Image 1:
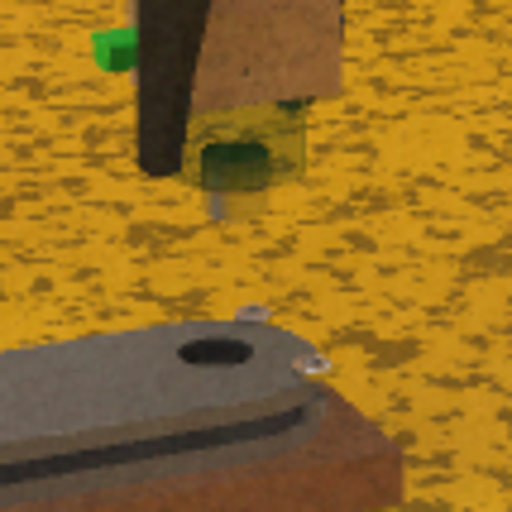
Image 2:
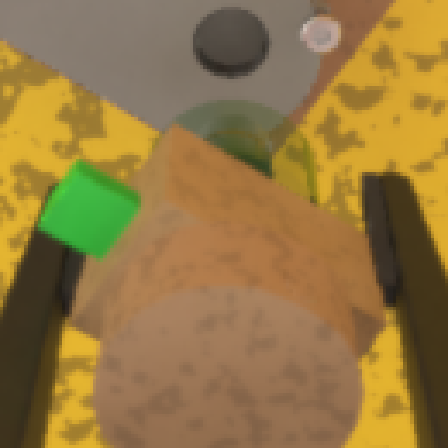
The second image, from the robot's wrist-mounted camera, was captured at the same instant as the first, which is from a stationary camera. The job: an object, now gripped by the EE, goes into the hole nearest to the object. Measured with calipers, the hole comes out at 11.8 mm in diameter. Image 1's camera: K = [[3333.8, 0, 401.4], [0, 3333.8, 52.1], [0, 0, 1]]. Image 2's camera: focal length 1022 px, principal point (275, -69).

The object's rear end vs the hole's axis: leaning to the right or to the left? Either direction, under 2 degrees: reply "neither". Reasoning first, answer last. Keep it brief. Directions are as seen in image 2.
Tip at (231, 147)
30 mm back along its center line: (229, 280)
If it were straight, that would be at (229, 280)
The difference has a component of 0.0 px to the left
At about 8.48 px/mm, that's 0.0 / 8.48 = 0.0 mm
Its rear end leans asin(0.0 / 30) = 0° that way
Answer: neither

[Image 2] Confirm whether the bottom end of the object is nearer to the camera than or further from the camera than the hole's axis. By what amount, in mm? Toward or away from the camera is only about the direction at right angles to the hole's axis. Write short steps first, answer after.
Image 2: tip at (231, 147), hole at (231, 43)
Image 1: tip at (236, 210), hole at (215, 352)
Let g be the gap along the axis, d the offset away from image 2's camera, and s the offset to the right in image 2
s ≈ 0.2 mm
In image 2 it looks 15.1 mm out along the axis: 0.42 g + 0.91 d = 15.1
In image 1 it looks 23.3 mm out along the axis: 0.93 g - 0.22 d + 0.31 s = 23.3
Solving: g = 26.1 mm, d = 4.6 mm
Answer: further, 4.6 mm
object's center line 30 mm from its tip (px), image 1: (234, 37)
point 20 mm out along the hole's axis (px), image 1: (213, 241)
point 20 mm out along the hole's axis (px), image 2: (230, 100)
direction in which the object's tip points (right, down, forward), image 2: [-0.04, -0.32, 0.95]
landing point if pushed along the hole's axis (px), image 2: (232, 67)
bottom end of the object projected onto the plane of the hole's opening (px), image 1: (237, 357)
